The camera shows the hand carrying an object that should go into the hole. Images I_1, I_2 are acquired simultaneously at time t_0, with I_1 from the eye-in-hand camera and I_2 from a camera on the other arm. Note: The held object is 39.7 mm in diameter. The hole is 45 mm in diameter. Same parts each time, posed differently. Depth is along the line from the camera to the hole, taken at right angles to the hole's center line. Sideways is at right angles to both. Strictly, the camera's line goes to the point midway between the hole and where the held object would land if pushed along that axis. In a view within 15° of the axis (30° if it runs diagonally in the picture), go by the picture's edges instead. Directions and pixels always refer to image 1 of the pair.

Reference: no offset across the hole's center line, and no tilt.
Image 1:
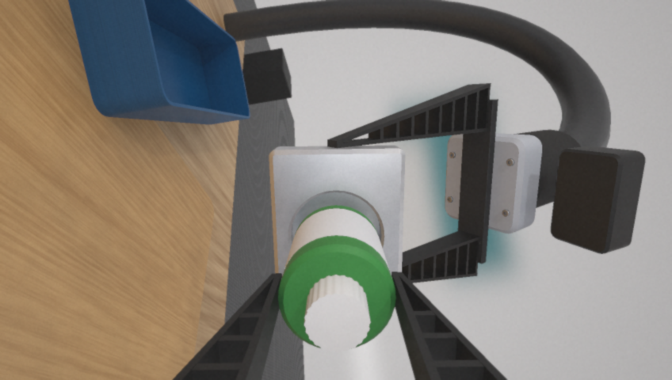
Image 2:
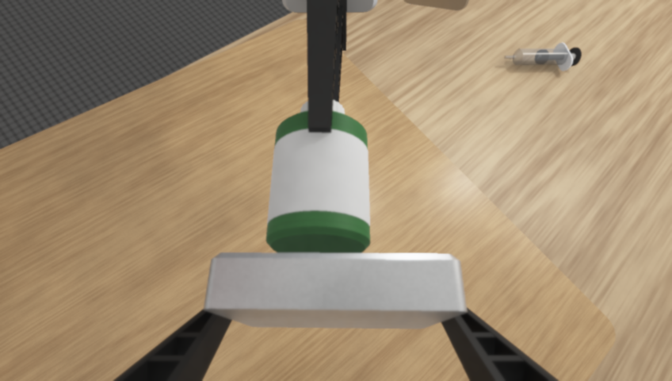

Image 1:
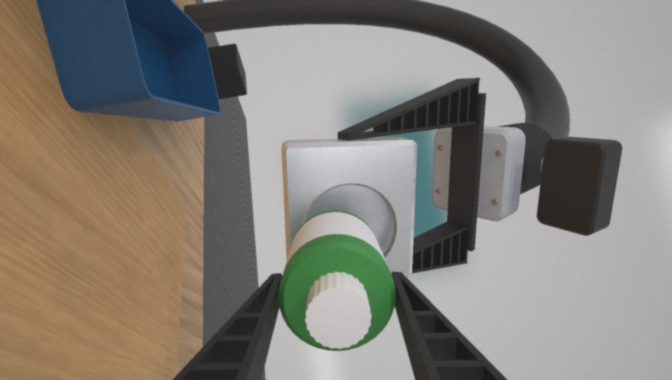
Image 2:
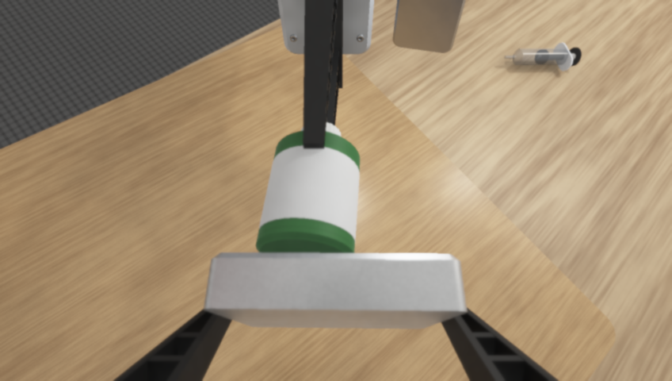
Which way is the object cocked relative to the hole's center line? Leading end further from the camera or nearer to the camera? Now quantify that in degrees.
Further, 6.1 degrees
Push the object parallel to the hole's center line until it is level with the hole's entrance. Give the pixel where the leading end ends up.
(332, 243)

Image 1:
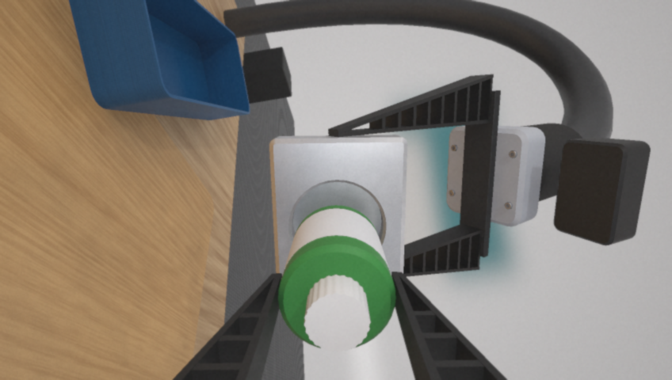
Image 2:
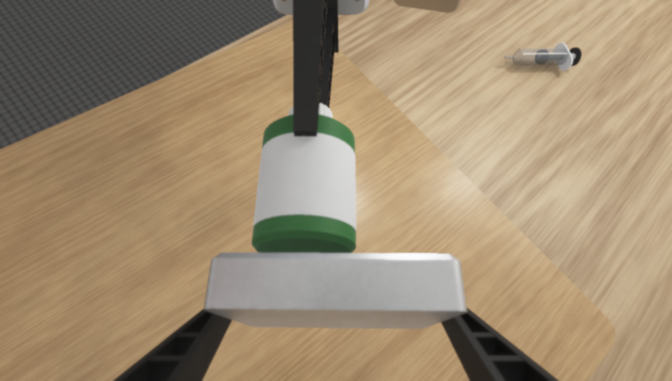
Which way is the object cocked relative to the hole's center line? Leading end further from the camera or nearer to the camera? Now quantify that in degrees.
0.0 degrees
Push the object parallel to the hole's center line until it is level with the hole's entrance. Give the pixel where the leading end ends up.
(336, 238)

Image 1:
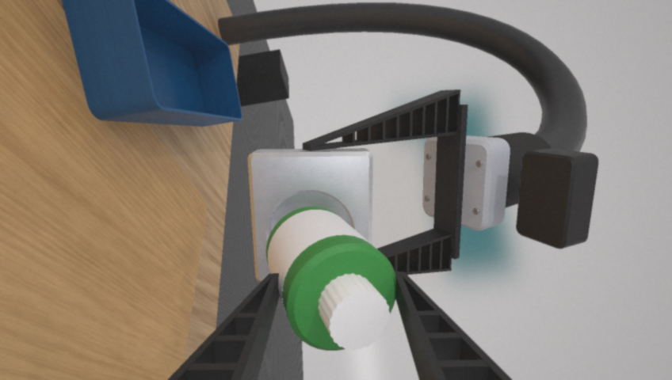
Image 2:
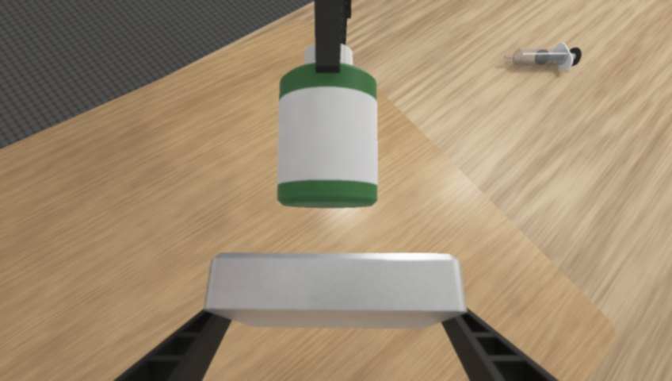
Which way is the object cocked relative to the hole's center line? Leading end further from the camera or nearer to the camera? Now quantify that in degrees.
Further, 3.6 degrees
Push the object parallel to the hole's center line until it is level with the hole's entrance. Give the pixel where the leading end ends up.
(312, 227)

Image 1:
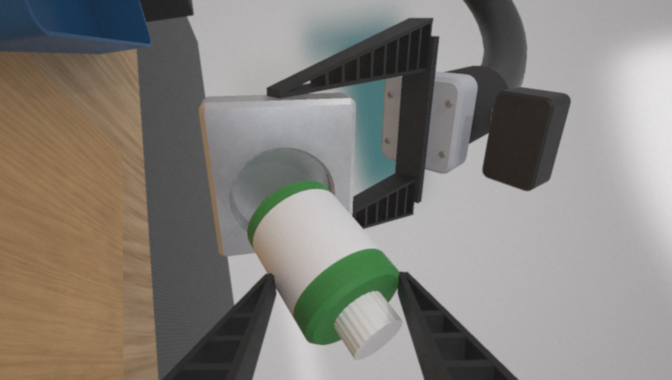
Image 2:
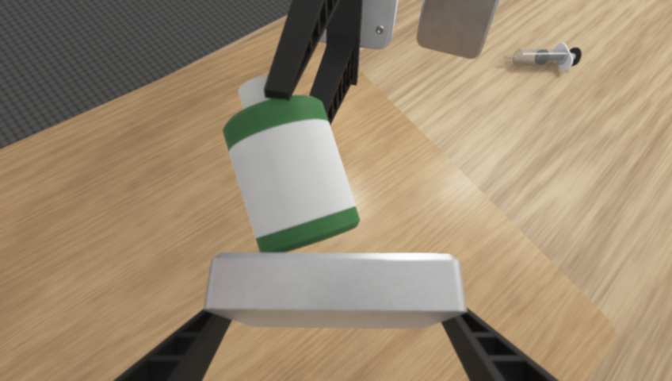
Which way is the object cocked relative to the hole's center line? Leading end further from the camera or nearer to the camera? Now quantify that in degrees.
Nearer, 22.4 degrees
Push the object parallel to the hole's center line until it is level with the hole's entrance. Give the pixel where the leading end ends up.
(286, 202)

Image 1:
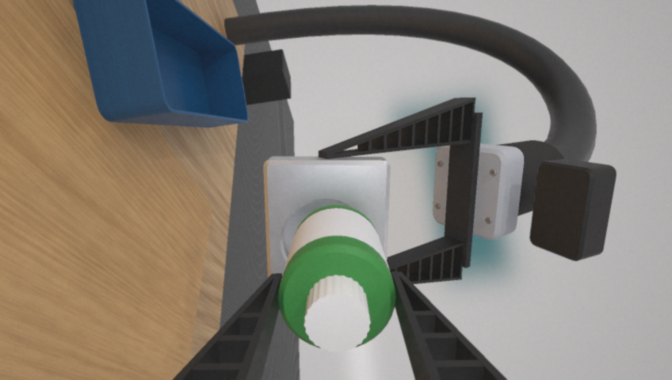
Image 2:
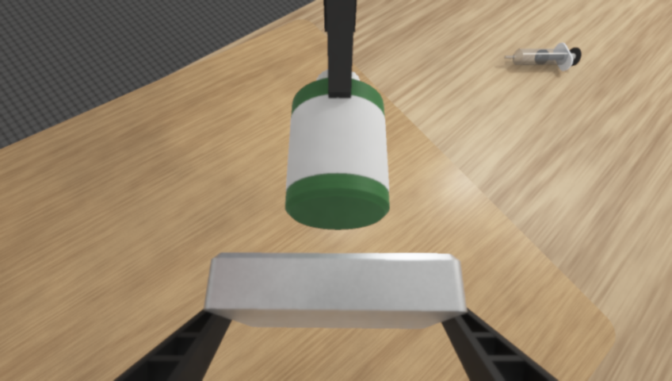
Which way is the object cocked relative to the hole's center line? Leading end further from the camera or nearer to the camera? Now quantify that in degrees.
Nearer, 0.2 degrees
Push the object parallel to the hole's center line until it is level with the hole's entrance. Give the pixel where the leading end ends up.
(336, 229)
